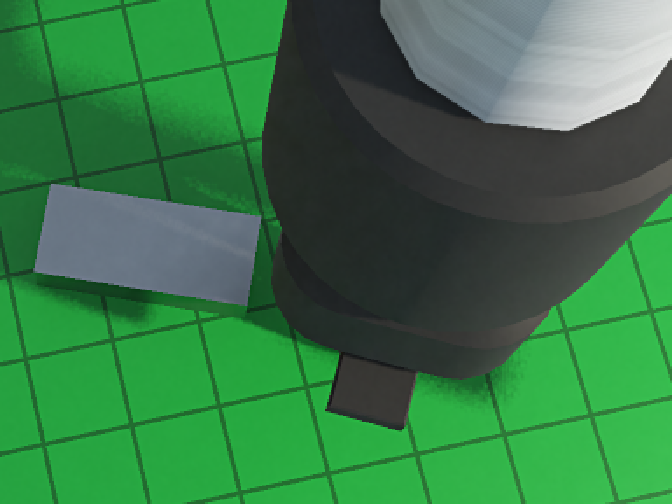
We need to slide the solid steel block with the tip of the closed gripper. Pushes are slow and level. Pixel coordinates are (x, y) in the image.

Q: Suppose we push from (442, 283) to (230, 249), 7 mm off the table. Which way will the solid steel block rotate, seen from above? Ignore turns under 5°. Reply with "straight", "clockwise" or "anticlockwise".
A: straight
